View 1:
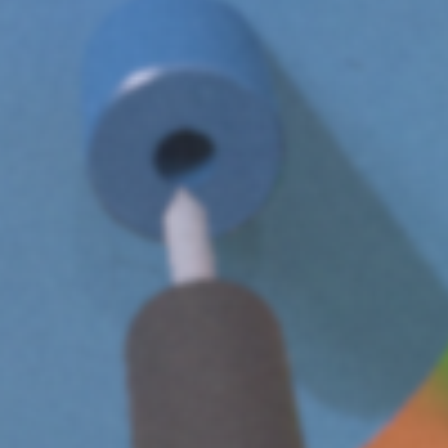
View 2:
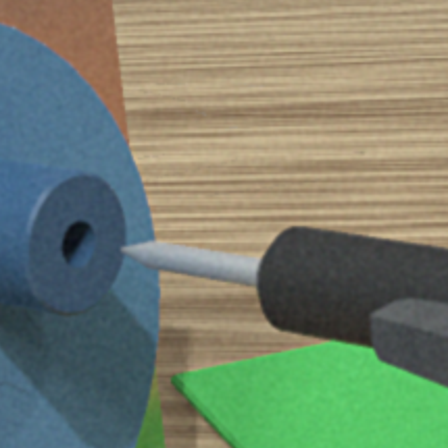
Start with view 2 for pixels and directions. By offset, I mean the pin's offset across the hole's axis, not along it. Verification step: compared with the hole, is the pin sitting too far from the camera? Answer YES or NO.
NO

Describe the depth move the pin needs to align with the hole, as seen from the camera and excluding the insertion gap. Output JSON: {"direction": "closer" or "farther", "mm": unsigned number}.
{"direction": "farther", "mm": 0.8}

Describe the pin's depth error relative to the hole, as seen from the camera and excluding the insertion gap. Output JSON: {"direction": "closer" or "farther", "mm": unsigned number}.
{"direction": "closer", "mm": 0.8}
